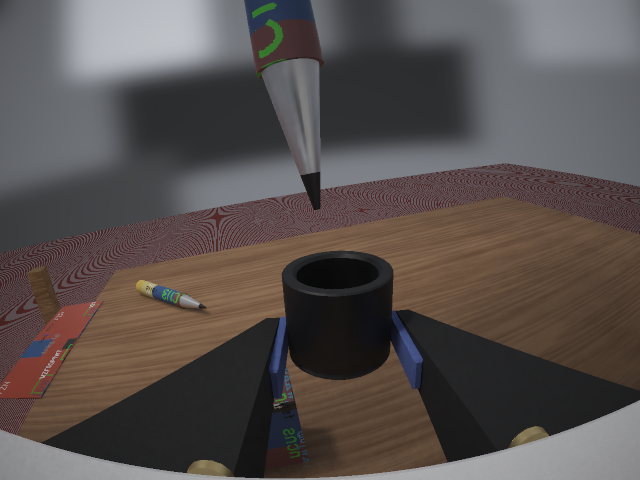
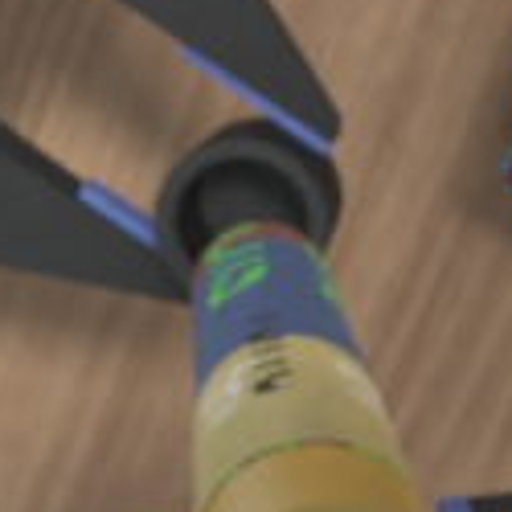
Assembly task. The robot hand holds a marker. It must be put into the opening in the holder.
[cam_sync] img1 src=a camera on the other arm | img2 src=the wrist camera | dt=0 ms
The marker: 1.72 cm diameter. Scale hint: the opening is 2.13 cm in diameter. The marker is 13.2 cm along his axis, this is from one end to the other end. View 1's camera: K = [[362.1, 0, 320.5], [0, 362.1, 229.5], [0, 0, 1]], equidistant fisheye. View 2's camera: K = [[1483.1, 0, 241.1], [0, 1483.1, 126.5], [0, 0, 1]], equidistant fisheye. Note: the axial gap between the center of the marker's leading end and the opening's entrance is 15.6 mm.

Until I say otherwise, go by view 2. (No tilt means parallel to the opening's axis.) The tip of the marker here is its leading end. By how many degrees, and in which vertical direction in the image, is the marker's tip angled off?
2° down
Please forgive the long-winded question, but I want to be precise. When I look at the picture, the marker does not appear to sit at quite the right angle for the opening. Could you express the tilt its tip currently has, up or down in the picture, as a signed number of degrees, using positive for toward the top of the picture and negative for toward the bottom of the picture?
-2°
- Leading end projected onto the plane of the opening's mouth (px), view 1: [320, 267]
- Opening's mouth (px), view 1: [337, 269]
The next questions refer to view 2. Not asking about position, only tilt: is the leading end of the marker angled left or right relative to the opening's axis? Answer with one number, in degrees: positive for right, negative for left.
-11
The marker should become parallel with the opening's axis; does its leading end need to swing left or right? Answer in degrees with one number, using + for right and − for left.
11
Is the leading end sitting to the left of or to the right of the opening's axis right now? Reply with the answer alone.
Right
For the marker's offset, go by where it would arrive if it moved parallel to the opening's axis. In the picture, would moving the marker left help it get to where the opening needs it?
Yes
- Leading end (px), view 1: [317, 209]
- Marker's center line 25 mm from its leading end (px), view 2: [257, 269]
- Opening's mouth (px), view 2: [240, 226]
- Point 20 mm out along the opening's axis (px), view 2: [217, 254]
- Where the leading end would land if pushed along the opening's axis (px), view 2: [265, 212]
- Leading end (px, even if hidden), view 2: [250, 233]
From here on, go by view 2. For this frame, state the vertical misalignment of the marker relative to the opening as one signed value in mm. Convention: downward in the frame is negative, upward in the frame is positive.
+2.4 mm
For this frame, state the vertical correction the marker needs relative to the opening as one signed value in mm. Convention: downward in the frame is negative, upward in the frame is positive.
-2.4 mm
